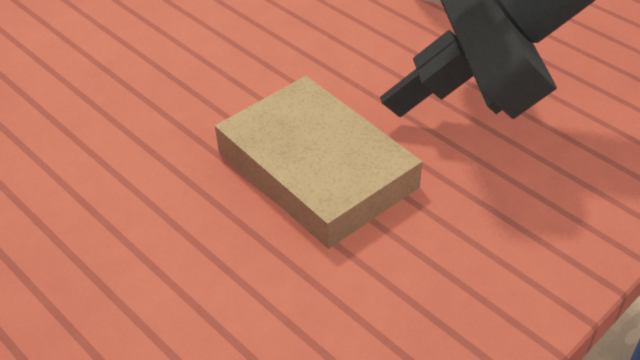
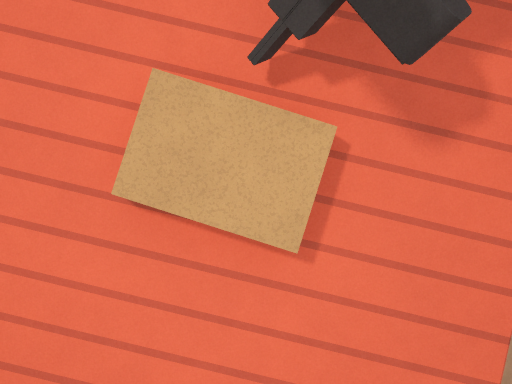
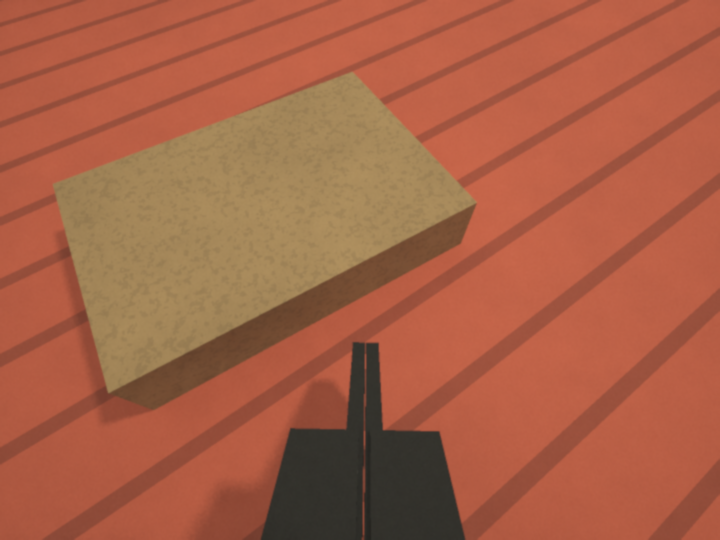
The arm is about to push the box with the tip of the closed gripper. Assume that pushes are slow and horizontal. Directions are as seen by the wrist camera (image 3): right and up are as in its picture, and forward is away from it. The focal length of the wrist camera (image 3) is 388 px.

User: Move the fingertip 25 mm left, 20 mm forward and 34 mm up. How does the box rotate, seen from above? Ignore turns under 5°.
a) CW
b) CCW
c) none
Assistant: c
